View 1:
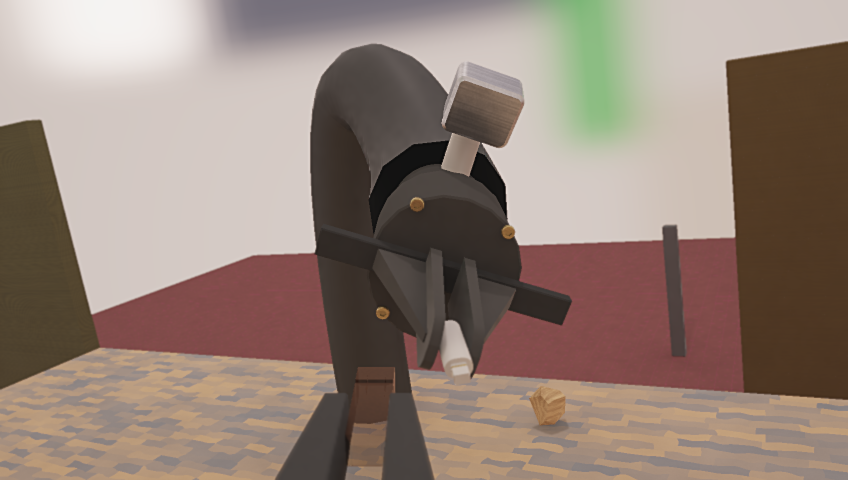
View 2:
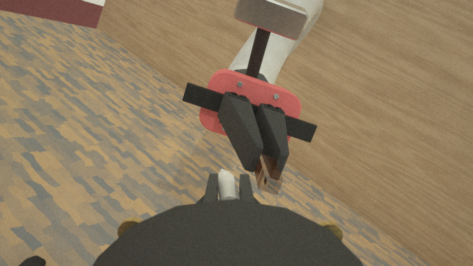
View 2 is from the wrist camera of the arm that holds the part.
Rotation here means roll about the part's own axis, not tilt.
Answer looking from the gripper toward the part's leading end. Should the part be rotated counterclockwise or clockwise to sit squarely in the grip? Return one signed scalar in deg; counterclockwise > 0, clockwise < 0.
+25
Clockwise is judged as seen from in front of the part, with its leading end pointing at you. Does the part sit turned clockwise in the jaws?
No
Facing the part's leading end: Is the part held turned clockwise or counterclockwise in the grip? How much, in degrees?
25° counterclockwise
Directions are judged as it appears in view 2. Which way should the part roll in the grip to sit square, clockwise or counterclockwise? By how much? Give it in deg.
25° counterclockwise
